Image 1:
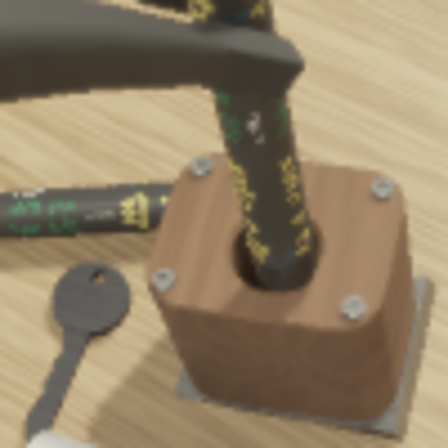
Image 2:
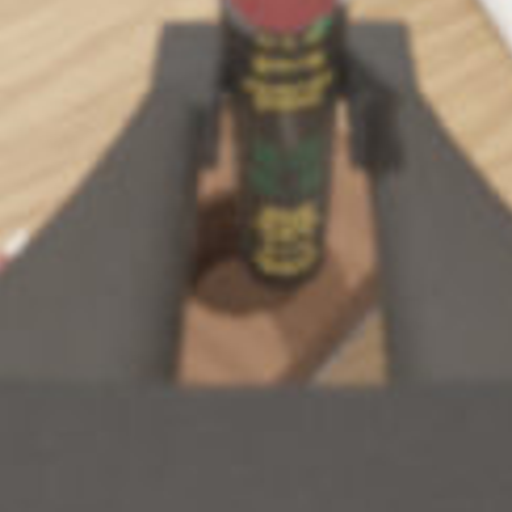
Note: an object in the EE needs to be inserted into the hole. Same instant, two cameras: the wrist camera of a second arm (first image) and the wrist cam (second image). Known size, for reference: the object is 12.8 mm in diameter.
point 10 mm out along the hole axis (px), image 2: [237, 237]
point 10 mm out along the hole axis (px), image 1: [266, 222]
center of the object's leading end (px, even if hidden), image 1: [287, 268]
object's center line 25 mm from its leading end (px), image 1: [272, 199]
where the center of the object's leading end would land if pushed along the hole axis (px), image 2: [283, 253]
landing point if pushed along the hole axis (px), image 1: [287, 271]
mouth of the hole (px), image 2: [239, 253]
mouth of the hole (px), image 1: [273, 248]
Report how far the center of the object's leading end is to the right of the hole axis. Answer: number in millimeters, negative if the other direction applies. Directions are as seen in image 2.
6.6
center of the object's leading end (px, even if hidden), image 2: [283, 251]
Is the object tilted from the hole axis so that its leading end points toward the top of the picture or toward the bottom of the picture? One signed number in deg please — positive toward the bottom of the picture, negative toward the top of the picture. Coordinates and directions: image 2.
1
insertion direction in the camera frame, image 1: [0.11, 0.58, 0.81]
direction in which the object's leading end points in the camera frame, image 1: [0.09, 0.59, 0.80]
